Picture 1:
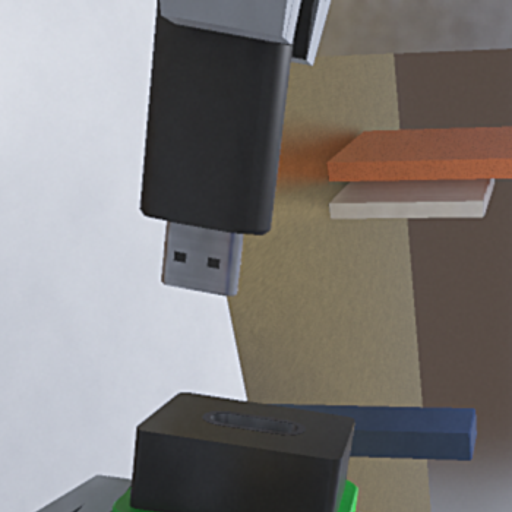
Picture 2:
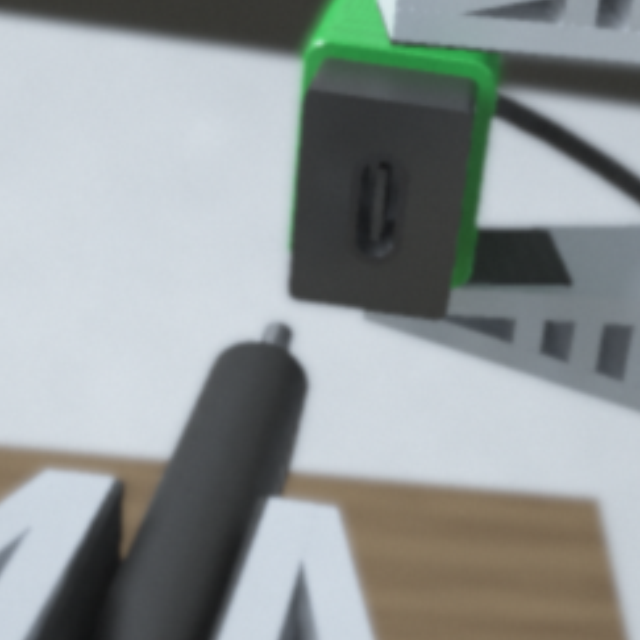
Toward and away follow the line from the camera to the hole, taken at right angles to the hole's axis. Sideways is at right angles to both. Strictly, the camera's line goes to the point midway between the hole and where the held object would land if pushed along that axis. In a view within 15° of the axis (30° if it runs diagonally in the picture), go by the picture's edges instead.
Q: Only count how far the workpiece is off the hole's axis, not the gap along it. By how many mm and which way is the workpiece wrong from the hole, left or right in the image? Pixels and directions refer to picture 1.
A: 7 mm left
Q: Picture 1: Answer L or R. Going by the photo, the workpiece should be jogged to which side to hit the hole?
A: R
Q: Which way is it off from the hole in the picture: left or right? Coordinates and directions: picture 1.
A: Left
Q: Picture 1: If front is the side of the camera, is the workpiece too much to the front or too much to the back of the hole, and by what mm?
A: Too much to the back, 8 mm.
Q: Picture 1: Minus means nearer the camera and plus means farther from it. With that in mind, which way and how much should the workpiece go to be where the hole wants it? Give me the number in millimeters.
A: -8 mm
